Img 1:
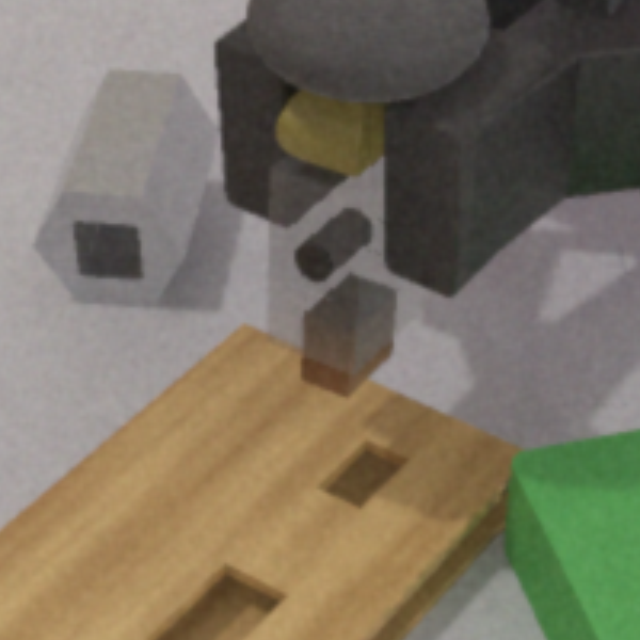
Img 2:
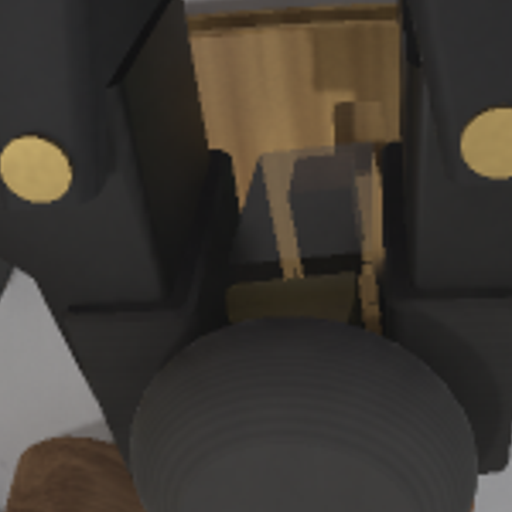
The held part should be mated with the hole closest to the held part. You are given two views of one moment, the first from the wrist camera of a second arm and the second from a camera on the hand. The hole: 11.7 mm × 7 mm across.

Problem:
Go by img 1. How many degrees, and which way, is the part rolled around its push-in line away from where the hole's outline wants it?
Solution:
4° counterclockwise.
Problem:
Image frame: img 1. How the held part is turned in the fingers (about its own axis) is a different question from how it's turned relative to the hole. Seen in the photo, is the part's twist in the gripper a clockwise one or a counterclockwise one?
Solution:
It's a counterclockwise twist.
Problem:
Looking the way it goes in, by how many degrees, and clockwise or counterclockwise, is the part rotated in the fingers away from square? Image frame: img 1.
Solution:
It's rotated 4° counterclockwise away from square.
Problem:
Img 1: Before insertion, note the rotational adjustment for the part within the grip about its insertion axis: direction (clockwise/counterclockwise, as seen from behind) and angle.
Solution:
Clockwise, 4°
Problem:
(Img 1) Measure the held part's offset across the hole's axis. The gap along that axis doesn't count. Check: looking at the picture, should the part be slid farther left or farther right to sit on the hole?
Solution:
Farther right
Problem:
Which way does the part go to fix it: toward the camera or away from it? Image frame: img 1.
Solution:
Toward the camera, 2 mm.
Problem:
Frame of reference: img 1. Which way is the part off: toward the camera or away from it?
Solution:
Away from the camera, 2 mm.
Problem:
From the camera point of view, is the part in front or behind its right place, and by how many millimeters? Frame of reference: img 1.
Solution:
Behind, 2 mm
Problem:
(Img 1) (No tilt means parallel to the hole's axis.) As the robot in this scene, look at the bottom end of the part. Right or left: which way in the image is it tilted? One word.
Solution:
left
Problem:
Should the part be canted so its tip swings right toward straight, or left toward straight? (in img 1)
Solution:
Right
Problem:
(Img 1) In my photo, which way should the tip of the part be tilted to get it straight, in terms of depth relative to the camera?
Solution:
Away from the camera
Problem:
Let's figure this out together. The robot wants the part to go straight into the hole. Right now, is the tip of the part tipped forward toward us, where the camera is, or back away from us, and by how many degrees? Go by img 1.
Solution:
Forward toward us, 5 degrees.
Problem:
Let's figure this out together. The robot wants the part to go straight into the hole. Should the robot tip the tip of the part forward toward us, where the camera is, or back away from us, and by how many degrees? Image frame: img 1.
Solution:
Back away from us, 5 degrees.
